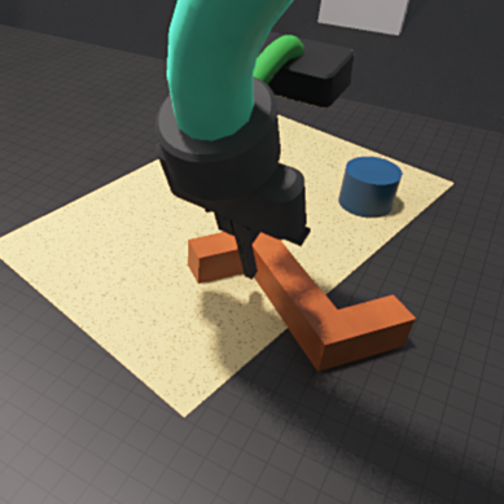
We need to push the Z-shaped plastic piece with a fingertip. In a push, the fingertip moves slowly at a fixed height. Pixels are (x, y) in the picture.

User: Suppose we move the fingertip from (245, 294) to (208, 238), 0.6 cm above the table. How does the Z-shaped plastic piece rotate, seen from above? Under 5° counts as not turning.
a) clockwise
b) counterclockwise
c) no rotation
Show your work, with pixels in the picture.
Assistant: In the picture, it goes mostly up.
The center of mass is at (289, 289). Projected to the push's height, it's at (288, 297).
The push's line passes left of the center of mass.
Pushing up, left of the center of mass, turns it clockwise.
Answer: a
